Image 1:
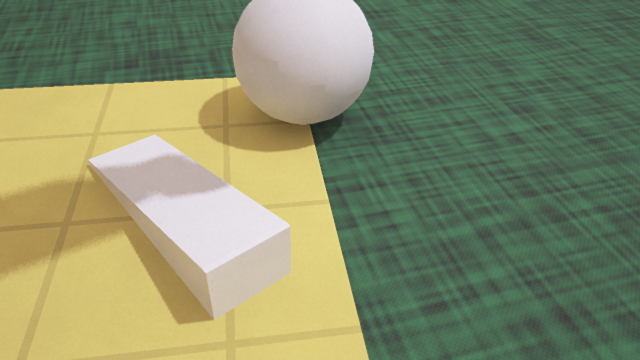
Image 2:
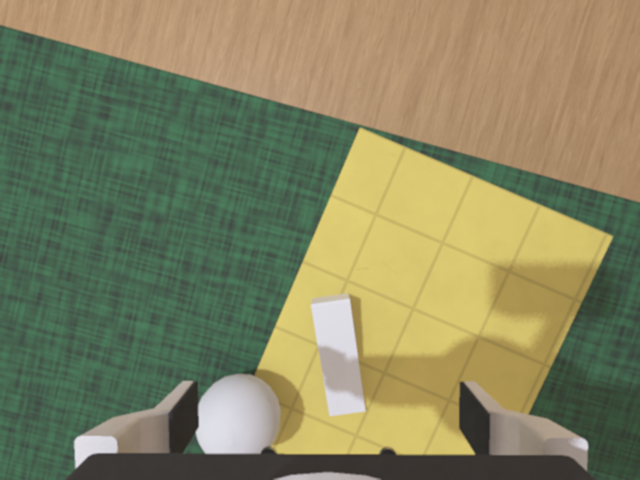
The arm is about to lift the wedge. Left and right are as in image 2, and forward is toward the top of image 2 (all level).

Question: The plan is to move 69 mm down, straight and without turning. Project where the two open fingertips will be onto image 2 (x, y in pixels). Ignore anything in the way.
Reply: [235, 349] and [420, 349]

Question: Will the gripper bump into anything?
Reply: No
